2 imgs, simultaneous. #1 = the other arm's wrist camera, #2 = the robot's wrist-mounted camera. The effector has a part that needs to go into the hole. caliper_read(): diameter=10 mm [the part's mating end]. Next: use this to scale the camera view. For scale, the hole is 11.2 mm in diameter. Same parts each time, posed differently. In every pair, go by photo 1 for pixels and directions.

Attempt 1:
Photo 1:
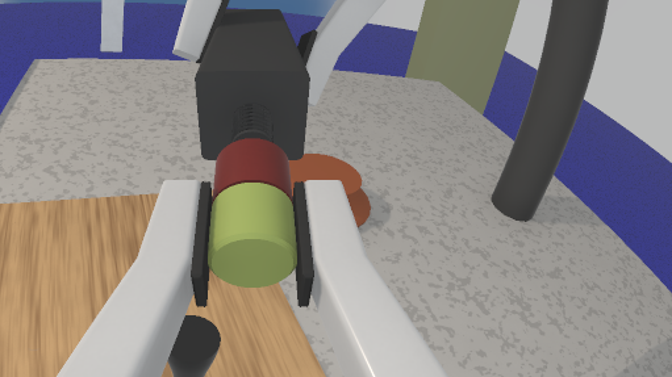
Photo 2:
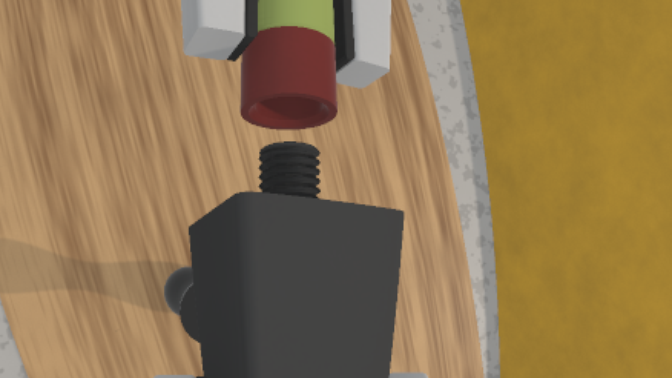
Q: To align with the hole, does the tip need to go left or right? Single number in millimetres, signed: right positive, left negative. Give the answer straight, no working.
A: 0.0
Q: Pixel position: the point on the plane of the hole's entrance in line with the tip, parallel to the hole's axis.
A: [252, 167]

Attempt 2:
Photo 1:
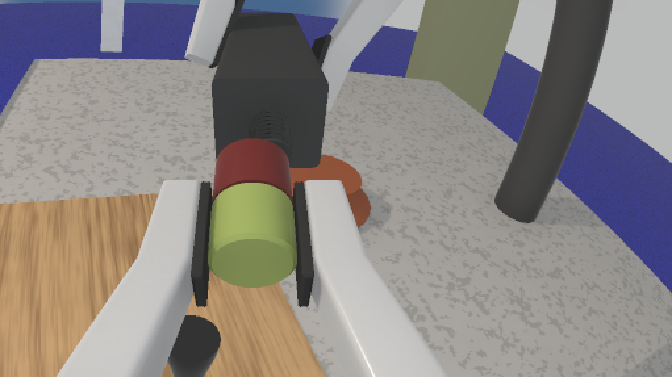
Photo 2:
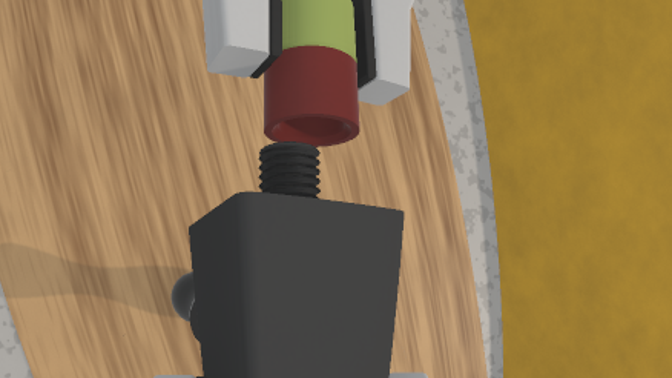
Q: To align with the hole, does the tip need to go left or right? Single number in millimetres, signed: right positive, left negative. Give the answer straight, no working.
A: -4.1
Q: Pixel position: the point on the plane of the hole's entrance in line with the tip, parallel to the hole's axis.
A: [271, 168]

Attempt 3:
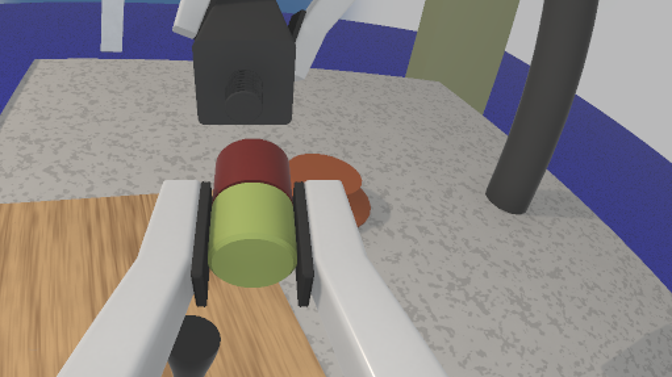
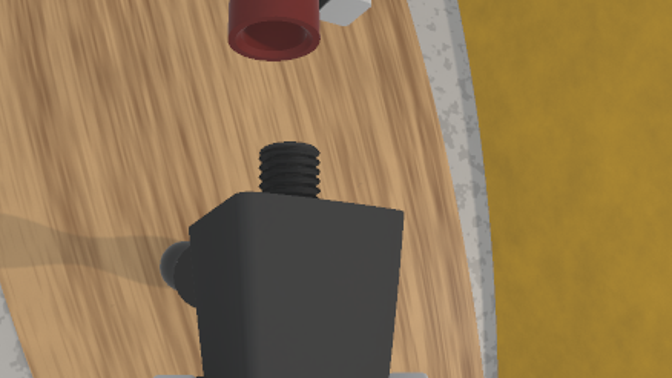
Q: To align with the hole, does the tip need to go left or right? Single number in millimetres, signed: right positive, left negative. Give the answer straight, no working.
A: 2.2
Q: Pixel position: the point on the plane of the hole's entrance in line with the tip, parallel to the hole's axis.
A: [242, 163]

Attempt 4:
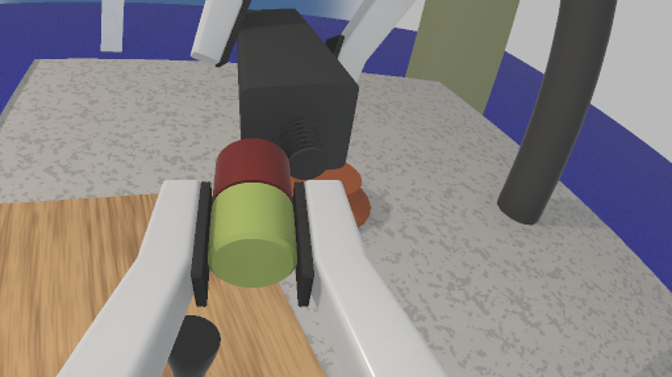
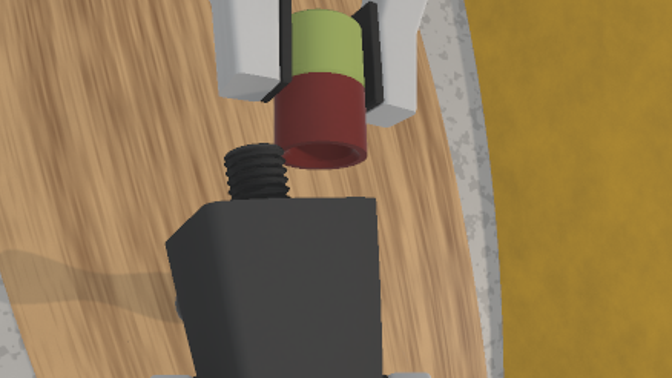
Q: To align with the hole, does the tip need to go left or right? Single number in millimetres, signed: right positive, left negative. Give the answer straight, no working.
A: -12.2
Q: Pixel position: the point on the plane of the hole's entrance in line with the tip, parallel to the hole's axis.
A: [309, 168]

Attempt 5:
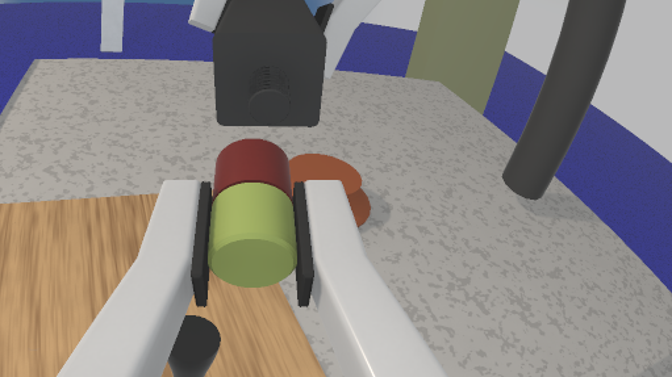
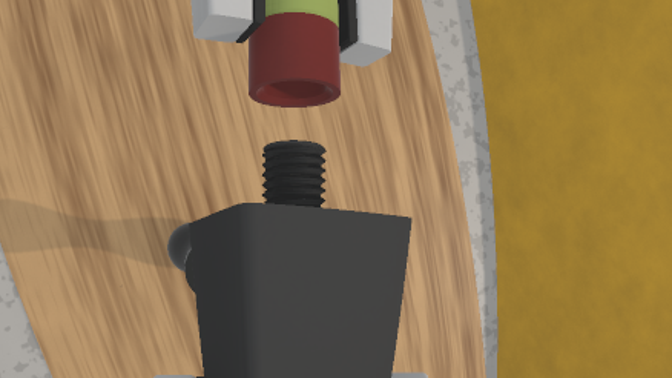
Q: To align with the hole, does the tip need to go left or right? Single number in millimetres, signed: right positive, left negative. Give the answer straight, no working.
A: -4.0
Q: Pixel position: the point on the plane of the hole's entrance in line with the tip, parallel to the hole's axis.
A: [271, 140]

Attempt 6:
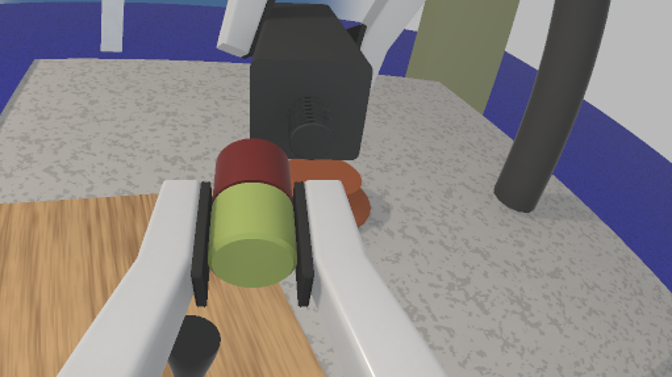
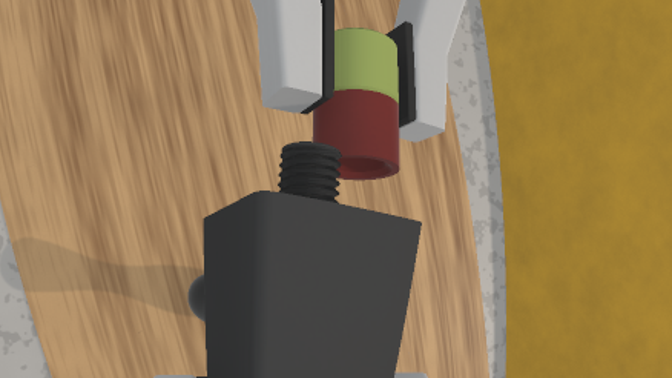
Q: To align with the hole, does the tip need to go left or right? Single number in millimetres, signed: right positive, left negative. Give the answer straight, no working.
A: -13.0
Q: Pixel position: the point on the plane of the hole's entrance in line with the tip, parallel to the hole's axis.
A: [312, 144]
